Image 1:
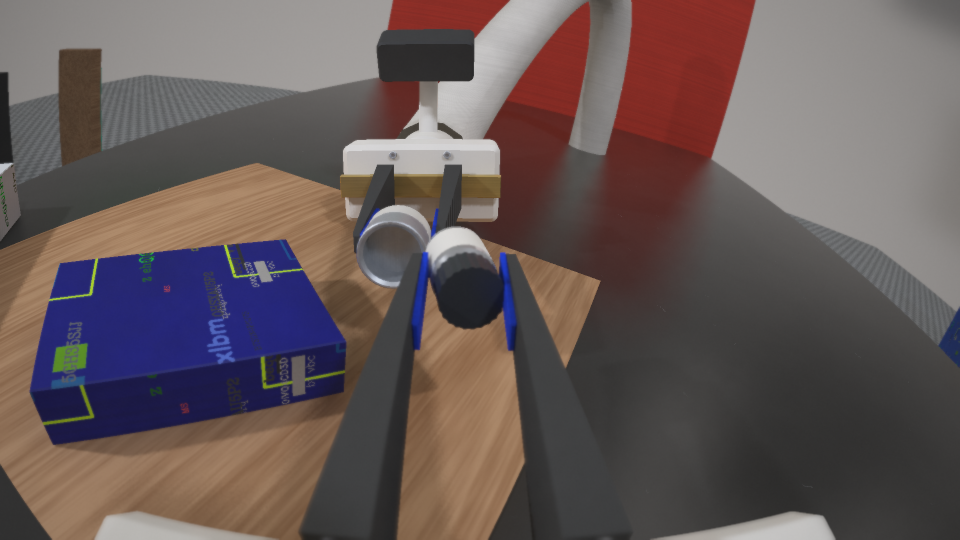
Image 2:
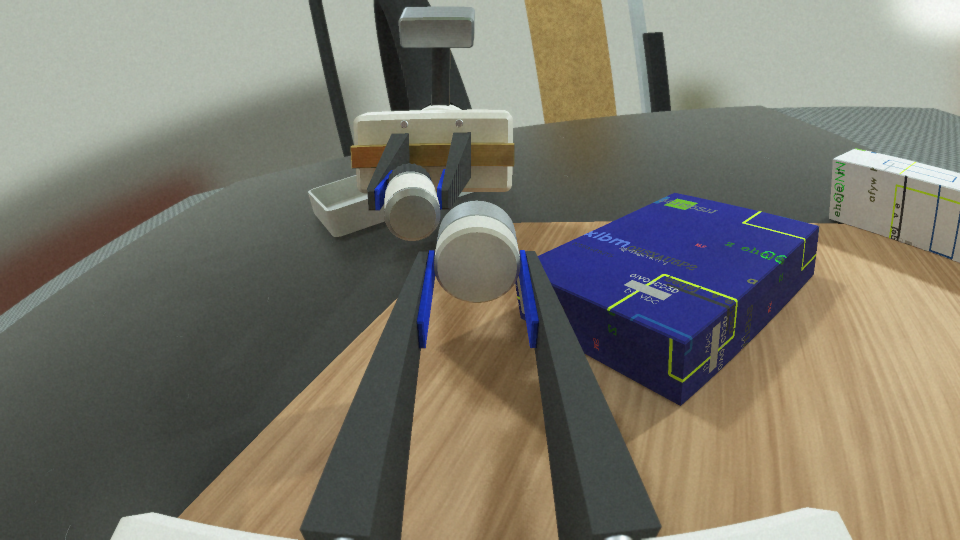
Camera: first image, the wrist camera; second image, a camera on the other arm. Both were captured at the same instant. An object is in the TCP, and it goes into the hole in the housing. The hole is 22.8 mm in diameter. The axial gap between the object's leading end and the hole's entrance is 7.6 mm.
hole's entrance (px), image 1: [391, 256]
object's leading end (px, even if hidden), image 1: [454, 252]
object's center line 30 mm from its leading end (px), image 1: [467, 287]
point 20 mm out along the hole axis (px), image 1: [383, 276]
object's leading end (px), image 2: [412, 217]
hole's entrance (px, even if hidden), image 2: [476, 236]
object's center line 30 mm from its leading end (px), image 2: [409, 190]
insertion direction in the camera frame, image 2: [0.01, 0.49, -0.87]
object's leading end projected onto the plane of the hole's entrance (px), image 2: [410, 225]
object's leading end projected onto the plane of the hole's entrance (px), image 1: [454, 245]
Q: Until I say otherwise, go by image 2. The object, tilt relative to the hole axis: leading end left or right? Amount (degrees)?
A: right, 8.9°
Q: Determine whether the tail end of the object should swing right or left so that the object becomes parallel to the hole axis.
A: right
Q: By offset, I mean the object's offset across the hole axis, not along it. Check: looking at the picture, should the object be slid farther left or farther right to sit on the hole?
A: Farther right
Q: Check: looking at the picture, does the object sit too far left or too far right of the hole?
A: Too far left
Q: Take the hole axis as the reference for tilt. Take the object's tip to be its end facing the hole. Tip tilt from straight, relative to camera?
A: 1.8° toward the camera.
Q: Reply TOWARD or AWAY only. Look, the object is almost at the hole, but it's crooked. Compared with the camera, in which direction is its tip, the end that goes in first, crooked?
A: TOWARD
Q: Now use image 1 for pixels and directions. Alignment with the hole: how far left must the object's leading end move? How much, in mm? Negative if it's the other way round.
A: 22.4
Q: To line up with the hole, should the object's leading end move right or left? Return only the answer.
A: left
